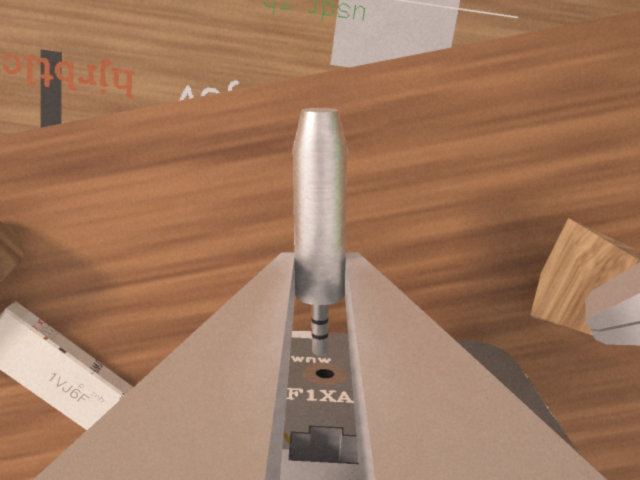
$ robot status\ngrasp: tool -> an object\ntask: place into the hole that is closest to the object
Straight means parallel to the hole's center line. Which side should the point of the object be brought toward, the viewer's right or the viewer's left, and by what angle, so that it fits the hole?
The viewer's left, 4°
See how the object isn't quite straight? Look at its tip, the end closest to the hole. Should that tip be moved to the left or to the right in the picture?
Left
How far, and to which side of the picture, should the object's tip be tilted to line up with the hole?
4° to the left
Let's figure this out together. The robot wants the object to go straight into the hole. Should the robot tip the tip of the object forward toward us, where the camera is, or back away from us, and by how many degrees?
Forward toward us, 4 degrees.
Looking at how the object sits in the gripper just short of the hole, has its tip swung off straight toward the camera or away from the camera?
Its tip has swung 4° away from the camera.
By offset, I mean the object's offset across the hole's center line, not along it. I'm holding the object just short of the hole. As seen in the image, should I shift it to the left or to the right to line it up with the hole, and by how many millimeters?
To the right, 1.4 mm
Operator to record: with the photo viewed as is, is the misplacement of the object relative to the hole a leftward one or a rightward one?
Leftward
